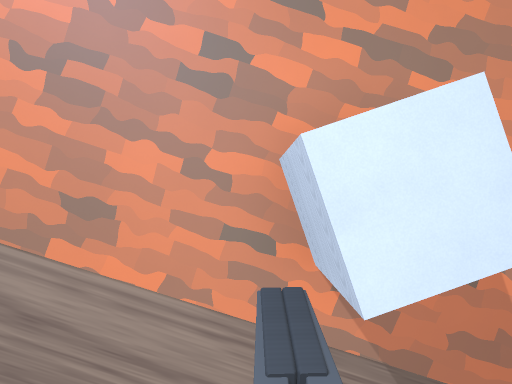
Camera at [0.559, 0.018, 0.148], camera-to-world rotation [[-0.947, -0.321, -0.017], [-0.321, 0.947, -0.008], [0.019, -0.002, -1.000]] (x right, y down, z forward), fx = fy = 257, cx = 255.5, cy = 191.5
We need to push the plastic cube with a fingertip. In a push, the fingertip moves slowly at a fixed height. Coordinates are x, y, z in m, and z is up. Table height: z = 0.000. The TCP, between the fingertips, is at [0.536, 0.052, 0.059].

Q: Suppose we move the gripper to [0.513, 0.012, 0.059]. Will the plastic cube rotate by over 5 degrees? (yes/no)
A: no
